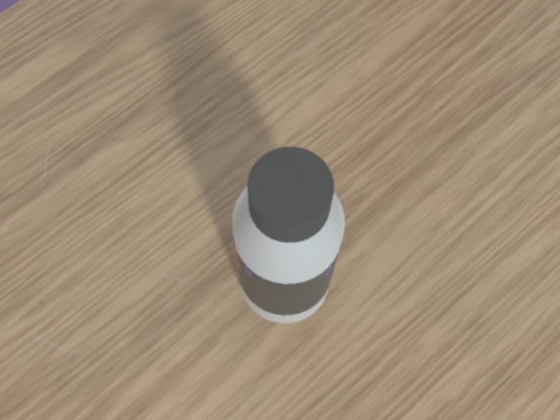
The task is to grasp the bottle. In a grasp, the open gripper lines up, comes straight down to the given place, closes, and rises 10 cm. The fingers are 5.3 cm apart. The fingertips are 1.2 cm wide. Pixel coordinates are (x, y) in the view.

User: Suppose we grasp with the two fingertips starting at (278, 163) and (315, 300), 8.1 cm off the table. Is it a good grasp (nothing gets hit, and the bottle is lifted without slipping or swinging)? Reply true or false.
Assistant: true
